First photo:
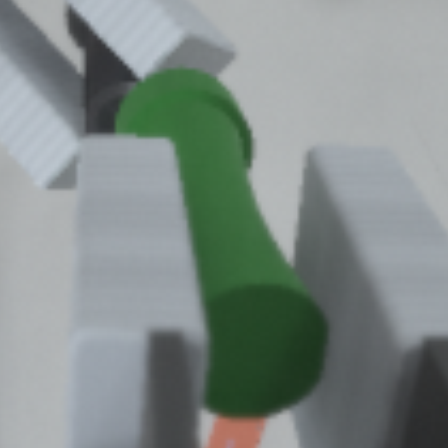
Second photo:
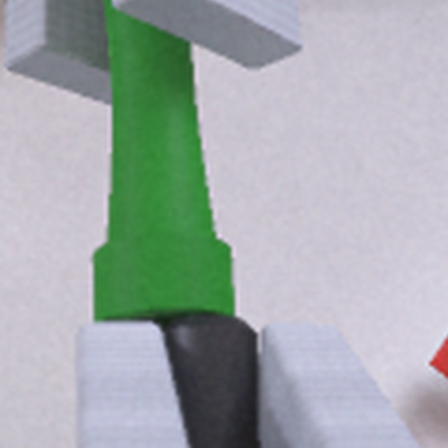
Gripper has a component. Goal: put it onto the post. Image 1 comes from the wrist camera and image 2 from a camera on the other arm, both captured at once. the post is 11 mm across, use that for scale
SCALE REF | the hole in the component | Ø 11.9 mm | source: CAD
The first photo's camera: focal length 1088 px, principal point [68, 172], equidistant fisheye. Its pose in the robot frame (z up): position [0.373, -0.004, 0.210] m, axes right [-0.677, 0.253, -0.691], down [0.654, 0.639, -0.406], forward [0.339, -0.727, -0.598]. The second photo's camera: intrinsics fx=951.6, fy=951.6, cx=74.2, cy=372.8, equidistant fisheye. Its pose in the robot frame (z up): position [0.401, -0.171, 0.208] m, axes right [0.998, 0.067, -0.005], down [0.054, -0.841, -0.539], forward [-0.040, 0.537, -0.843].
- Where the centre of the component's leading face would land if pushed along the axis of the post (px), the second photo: [165, 331]
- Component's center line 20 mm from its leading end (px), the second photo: [157, 168]
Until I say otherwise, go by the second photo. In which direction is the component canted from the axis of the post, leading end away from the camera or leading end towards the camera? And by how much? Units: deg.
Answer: 1.4 deg towards
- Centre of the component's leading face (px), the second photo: [165, 327]
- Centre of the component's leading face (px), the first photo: [178, 128]
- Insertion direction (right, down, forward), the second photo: [0.00, 0.99, -0.15]
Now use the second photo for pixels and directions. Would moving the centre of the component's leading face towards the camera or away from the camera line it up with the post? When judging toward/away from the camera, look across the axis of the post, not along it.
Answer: Towards
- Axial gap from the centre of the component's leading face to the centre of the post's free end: 0.4 mm
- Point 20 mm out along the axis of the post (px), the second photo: [202, 155]
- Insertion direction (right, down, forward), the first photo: [0.01, -0.38, 0.93]
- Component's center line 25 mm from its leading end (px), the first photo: [205, 207]
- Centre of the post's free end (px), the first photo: [126, 126]
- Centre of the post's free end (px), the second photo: [208, 322]
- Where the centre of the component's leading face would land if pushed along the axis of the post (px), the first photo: [178, 127]
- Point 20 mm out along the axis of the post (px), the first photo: [133, 186]
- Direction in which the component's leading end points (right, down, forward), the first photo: [-0.03, -0.38, 0.93]
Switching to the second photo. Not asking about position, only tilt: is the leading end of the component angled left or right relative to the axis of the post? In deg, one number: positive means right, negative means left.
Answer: 1.5
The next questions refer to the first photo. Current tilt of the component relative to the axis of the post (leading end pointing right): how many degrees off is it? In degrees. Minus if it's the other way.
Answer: -2.0
